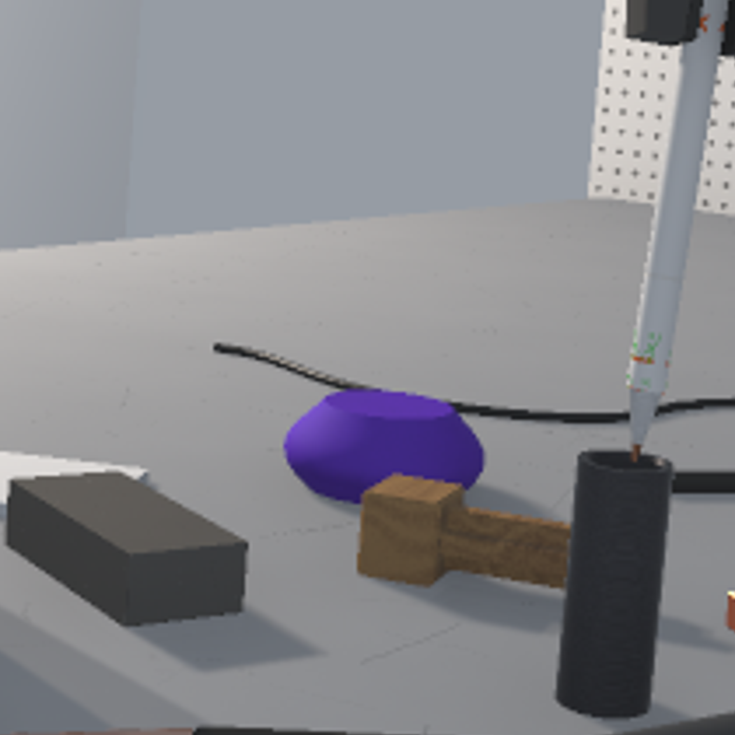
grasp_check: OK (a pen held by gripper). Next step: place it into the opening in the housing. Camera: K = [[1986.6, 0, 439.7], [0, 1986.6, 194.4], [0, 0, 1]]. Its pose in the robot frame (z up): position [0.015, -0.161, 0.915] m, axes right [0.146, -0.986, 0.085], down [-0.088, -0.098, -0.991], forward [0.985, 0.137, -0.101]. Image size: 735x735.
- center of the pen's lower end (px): [634, 461]
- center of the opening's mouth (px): [625, 460]
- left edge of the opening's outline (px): [588, 456]
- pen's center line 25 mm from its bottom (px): [655, 328]
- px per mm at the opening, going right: 5.4
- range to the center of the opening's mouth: 37.6 cm
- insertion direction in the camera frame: [-0.08, 0.99, 0.10]
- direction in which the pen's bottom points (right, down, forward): [-0.16, 0.99, -0.03]
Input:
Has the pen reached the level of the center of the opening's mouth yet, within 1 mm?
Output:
yes
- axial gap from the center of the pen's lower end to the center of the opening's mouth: 0.2 mm
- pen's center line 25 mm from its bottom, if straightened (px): [646, 329]
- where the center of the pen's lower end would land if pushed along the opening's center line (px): [634, 462]
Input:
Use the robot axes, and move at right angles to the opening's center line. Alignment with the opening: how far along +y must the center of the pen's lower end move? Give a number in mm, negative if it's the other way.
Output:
+1.6
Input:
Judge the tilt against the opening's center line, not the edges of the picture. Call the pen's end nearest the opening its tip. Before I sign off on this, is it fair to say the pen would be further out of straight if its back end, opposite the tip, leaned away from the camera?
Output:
Yes
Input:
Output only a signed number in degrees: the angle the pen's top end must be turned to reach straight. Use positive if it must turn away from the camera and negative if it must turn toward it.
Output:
-8
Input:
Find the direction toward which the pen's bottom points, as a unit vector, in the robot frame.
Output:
[-0.14, 0.06, -0.99]
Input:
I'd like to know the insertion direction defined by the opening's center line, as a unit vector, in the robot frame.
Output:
[0.00, 0.00, -1.00]
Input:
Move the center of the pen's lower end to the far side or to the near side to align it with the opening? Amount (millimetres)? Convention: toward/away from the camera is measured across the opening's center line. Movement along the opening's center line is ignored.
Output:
Unclear from this view: somewhere between 8.0 mm to the near side and 4.0 mm to the far side. I'd look again from closer, or from another side.
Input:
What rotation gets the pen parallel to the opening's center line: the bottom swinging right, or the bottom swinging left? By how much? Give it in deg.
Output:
4 degrees right
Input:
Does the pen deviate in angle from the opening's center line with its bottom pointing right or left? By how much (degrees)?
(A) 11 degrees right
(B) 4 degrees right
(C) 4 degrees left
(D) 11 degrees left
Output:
C
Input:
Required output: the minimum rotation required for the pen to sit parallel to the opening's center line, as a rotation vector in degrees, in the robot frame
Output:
[-3, -8, 0]
